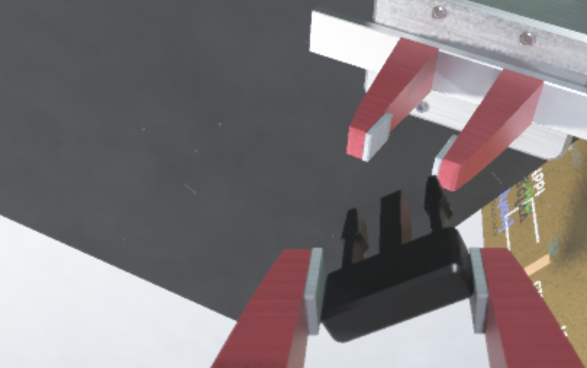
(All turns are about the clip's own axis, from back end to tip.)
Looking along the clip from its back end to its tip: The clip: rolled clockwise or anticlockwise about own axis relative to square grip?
anticlockwise
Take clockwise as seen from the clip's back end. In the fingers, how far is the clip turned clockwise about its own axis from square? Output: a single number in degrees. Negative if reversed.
-25
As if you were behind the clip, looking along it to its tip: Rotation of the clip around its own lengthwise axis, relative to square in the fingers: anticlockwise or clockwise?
anticlockwise
